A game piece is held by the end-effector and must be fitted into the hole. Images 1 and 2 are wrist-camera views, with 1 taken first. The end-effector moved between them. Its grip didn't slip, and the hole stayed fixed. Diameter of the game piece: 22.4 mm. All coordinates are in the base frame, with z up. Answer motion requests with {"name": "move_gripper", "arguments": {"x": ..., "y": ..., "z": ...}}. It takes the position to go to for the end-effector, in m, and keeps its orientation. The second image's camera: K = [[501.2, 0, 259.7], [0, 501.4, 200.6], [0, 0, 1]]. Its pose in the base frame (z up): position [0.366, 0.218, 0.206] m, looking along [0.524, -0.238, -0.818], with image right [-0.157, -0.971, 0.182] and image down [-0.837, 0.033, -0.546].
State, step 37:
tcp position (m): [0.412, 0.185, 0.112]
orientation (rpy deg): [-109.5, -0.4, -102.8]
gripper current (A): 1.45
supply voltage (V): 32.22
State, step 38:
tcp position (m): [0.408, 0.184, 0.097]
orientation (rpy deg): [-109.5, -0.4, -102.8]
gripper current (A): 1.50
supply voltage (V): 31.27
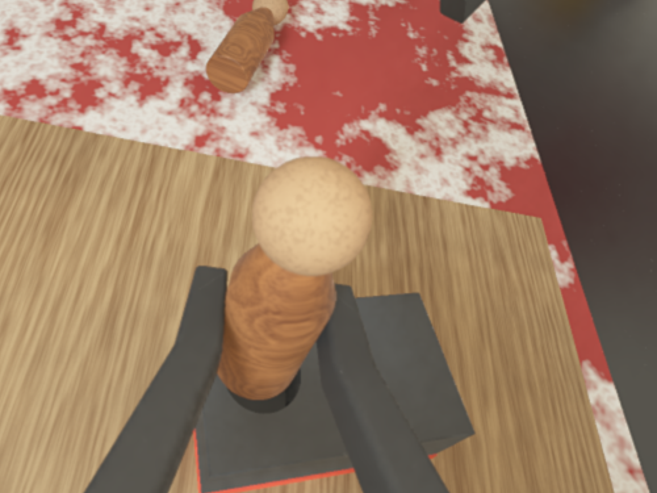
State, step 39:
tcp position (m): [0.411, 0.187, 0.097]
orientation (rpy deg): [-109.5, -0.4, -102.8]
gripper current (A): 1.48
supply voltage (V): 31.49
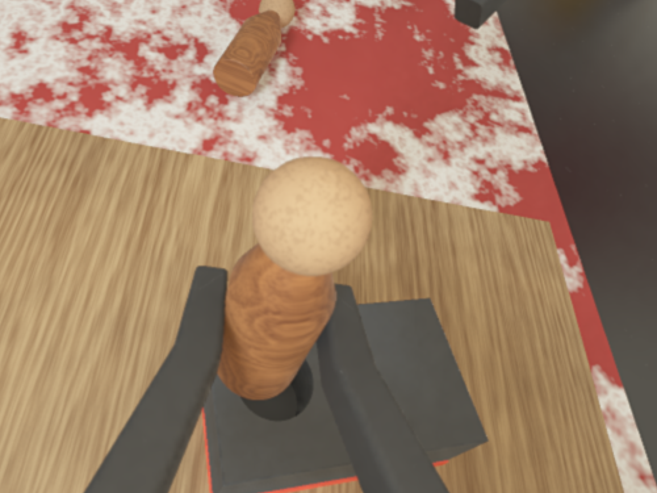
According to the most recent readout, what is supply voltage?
31.49 V
